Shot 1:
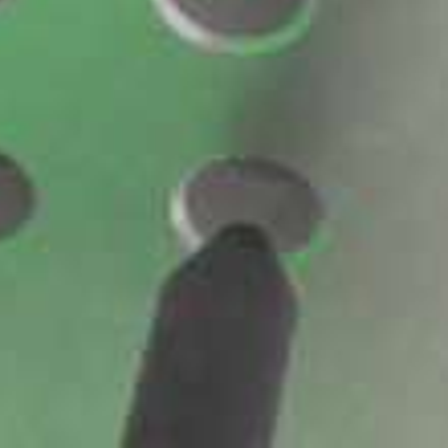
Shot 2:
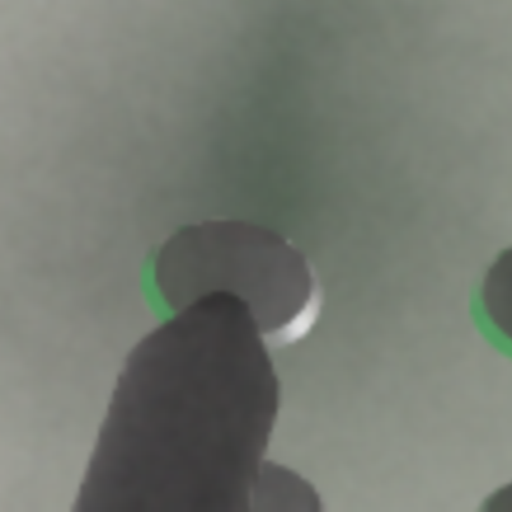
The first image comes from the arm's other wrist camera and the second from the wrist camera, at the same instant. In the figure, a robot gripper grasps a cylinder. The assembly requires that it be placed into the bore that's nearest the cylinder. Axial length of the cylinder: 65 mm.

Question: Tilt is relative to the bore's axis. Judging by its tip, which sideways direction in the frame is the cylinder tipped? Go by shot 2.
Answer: Right
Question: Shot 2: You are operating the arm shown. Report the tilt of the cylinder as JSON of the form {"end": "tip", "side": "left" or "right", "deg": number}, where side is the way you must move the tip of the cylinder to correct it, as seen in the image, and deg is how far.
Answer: {"end": "tip", "side": "left", "deg": 2}
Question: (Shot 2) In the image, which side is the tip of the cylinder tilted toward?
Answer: Right
